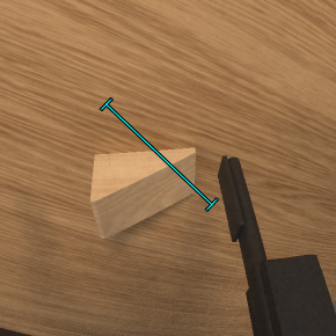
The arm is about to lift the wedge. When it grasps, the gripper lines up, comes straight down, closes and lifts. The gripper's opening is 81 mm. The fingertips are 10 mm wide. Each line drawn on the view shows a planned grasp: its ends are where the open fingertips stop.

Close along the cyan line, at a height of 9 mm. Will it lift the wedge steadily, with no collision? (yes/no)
no
